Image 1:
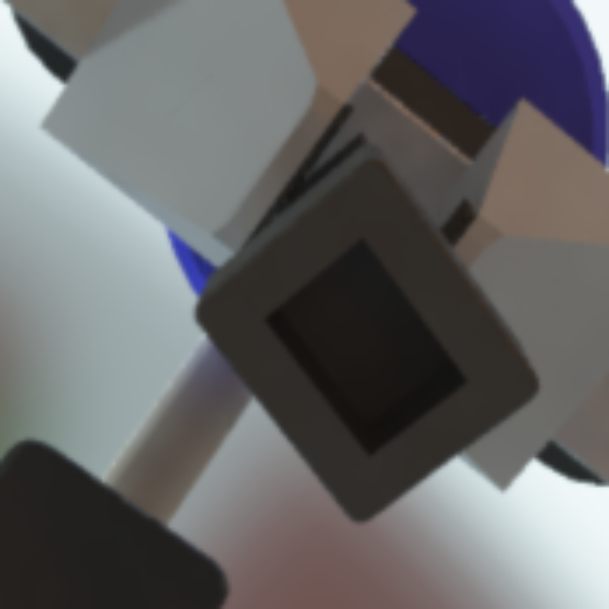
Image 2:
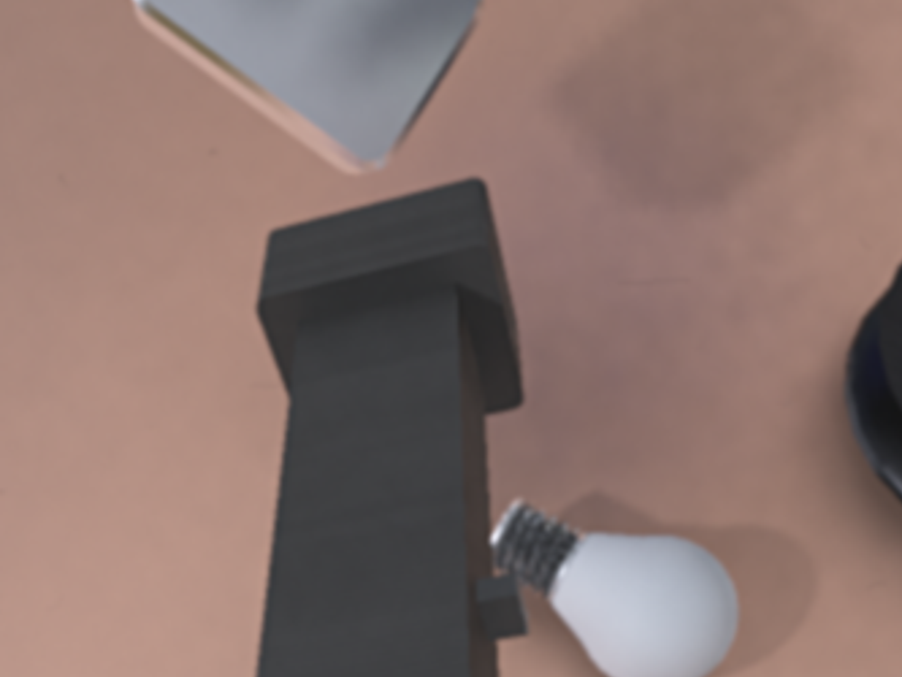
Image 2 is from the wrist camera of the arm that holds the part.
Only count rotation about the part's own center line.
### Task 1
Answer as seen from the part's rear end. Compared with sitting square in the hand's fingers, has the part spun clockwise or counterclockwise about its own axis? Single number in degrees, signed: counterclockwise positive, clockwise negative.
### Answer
+14
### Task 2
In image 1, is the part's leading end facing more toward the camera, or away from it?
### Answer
Toward
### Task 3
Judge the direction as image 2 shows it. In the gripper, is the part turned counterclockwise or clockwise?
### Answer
Counterclockwise
